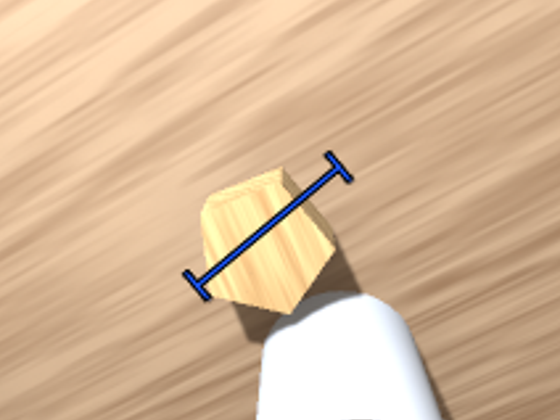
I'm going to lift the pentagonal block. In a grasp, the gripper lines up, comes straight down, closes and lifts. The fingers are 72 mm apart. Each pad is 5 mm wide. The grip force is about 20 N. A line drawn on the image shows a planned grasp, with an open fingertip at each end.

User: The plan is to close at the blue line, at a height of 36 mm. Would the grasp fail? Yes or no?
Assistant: Yes
